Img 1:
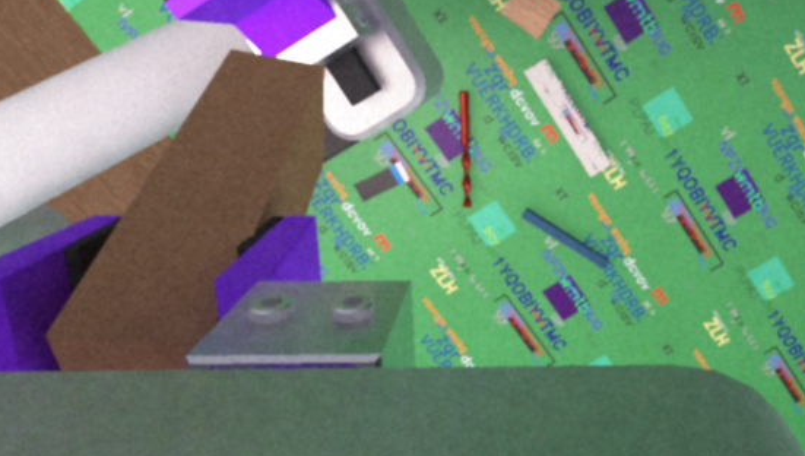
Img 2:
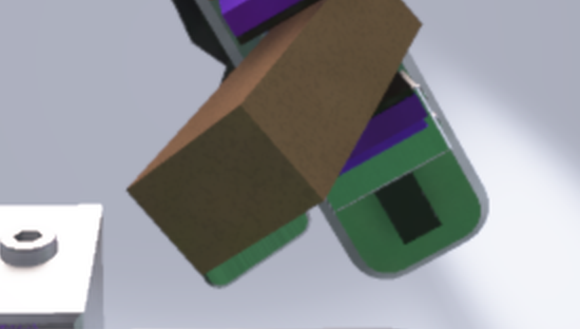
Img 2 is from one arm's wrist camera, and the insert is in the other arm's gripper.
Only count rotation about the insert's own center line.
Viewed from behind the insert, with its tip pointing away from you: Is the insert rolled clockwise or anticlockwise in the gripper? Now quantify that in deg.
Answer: Clockwise, 12°

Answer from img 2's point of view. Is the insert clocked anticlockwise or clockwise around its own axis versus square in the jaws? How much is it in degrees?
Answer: Anticlockwise, 12°

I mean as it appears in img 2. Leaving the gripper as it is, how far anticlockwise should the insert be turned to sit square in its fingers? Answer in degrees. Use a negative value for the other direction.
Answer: -12

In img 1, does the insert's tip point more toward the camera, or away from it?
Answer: Away
